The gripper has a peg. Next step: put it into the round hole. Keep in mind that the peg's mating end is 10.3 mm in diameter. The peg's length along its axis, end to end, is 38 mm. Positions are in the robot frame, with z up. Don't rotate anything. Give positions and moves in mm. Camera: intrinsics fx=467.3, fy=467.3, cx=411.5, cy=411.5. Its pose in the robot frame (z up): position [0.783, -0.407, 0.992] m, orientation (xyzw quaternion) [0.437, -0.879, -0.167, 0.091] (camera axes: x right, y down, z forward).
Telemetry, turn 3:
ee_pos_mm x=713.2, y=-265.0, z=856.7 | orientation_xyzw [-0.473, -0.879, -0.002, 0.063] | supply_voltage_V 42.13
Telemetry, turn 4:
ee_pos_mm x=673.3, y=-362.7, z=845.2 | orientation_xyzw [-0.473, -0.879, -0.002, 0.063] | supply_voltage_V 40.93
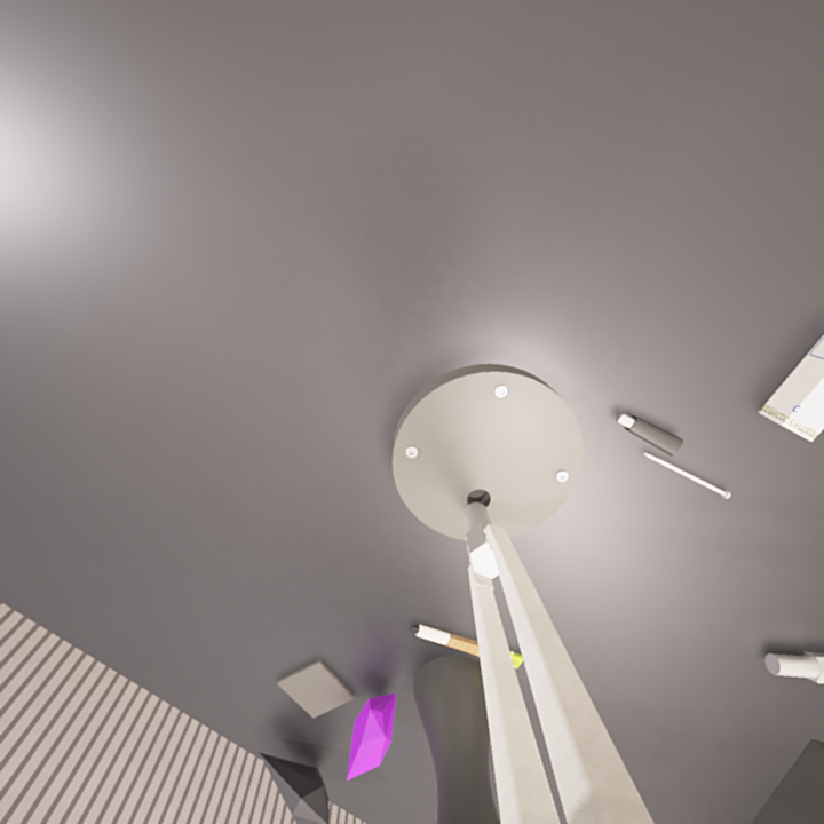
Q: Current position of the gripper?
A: x=673.3, y=-362.7, z=845.2
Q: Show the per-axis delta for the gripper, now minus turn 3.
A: x=-39.9, y=-97.7, z=-11.5
